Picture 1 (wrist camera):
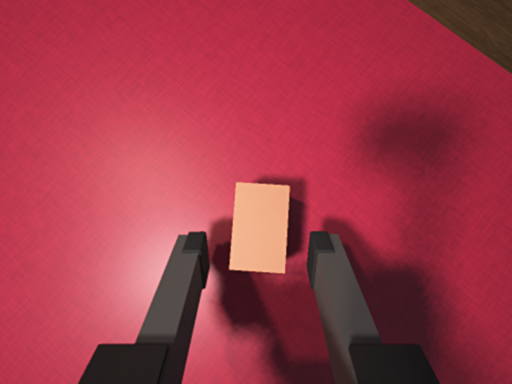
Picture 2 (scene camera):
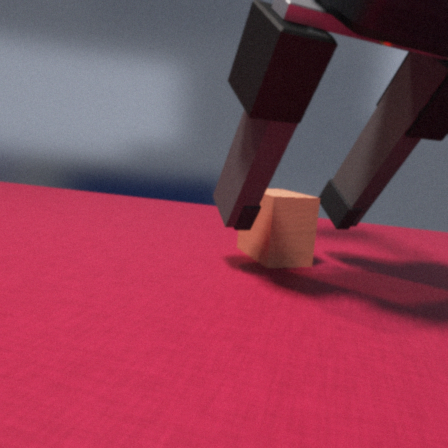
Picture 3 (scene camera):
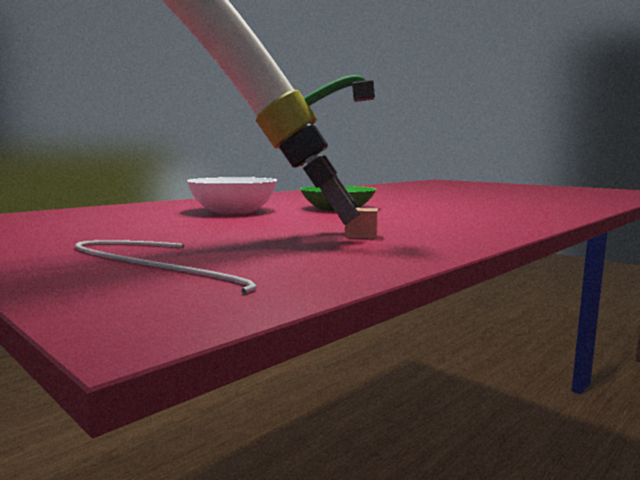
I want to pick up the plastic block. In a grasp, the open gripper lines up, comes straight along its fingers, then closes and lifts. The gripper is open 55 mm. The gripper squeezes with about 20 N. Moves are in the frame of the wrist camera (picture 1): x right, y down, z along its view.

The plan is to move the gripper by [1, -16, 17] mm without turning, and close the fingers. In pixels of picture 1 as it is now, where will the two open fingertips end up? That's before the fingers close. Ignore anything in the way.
[215, 218] and [304, 218]

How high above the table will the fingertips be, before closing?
14 mm

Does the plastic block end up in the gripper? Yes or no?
Yes
